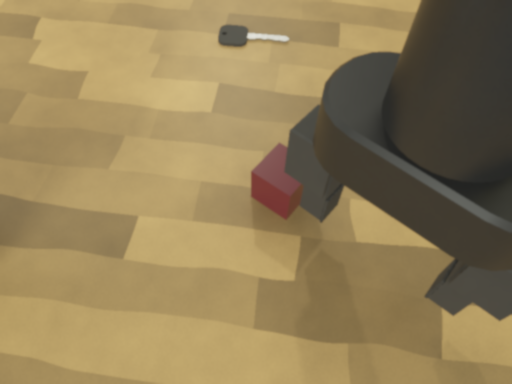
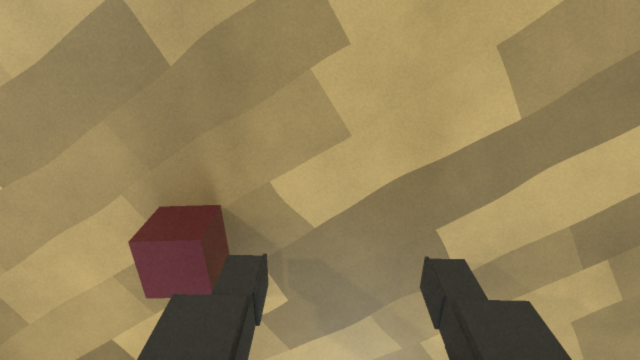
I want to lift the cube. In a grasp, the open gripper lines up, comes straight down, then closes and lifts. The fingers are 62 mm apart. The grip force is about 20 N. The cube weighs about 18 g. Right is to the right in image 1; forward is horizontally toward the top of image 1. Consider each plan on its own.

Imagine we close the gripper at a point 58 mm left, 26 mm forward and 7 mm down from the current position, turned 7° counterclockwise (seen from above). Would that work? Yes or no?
No

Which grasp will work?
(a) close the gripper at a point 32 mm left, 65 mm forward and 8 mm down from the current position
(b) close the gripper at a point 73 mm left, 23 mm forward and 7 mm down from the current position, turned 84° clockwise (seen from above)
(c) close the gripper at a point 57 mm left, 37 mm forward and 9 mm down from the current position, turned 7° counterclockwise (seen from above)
(c)

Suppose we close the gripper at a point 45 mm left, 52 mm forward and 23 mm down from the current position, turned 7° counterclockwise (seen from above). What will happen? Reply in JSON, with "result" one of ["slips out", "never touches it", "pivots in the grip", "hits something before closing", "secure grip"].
{"result": "hits something before closing"}

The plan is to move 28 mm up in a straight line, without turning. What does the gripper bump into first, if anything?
Nothing
